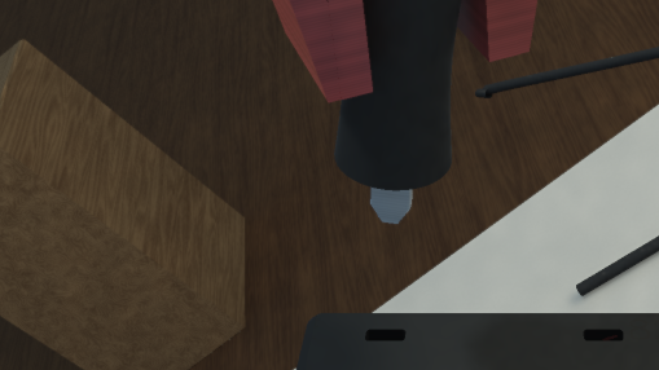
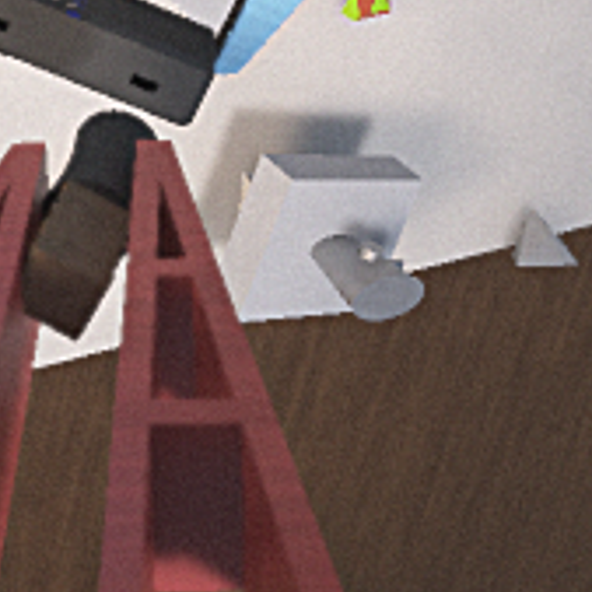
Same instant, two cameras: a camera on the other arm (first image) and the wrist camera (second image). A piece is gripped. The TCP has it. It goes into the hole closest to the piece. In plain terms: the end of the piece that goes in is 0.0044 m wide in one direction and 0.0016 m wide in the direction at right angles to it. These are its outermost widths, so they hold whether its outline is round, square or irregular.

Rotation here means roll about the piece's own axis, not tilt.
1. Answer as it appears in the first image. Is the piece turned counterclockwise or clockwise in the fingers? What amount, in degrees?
clockwise, 29°

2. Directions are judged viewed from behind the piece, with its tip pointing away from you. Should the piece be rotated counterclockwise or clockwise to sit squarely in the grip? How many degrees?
counterclockwise, 29°
